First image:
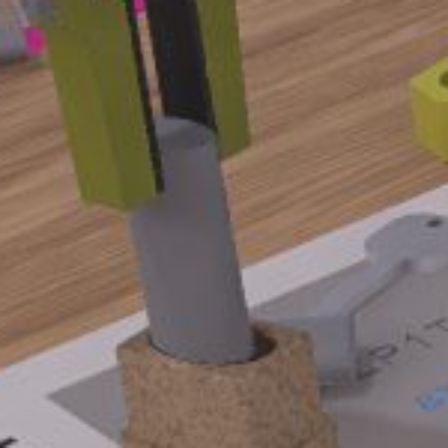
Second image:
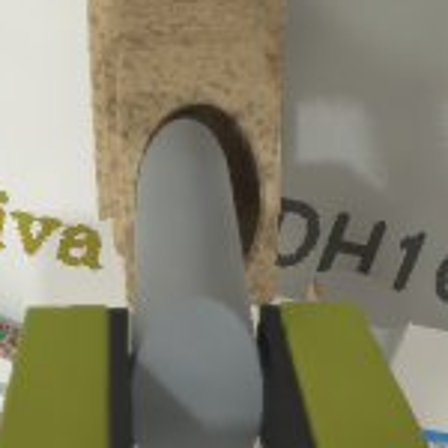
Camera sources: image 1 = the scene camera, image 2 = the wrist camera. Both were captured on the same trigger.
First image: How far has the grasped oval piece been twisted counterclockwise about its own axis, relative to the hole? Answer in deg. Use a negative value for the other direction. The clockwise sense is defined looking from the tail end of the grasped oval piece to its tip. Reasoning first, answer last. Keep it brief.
Across its tip, its midline runs from (179, 358) to (225, 329)
Matched to the hole, that would run from (180, 358) to (224, 328)
So it's rolled about 2° clockwise
=> -2
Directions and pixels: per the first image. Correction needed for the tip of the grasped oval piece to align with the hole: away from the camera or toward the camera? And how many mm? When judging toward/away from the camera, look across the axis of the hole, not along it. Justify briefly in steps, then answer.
The first image: tip at (202, 343), hole at (211, 340)
The second image: tip at (183, 204), hole at (200, 204)
Let g be the gap along the axis, d the offset away from the first image's camera, and s the offset to the right in the first image
s ≈ -1.7 mm
In the first image it looks -0.3 mm out along the axis: 0.9 g + 0.43 d = -0.3
In the second image it looks -0.3 mm out along the axis: 0.44 g - 0.57 d + 0.69 s = -0.3
Solving: g = 0.3 mm, d = -1.3 mm
=> away, 1.3 mm
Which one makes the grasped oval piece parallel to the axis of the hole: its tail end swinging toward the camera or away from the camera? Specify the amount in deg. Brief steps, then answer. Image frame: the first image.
Tip at (202, 343)
30 mm back along its center line: (174, 193)
If it were straight, that would be at (176, 191)
The difference has a component of 1.0 px toward the camera
At about 2.17 px/mm, that's 1.0 / 2.17 = 0.5 mm
Its tail end leans asin(0.5 / 30) = 1° that way, so its tip points away from the camera
=> away, 1 deg
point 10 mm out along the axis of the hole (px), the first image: (203, 290)
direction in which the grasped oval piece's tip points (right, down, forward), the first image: [0.15, 0.94, 0.32]
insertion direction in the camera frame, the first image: [0.14, 0.94, 0.30]
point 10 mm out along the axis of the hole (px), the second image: (205, 241)
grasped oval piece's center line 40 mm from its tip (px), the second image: (195, 396)
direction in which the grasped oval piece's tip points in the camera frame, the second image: [-0.05, -0.49, 0.87]
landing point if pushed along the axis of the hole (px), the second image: (183, 203)
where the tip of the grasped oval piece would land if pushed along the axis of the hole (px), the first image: (202, 345)
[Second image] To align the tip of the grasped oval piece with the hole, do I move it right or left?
right
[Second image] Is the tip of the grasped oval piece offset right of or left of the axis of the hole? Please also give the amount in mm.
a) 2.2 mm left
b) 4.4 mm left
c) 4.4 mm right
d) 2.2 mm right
a
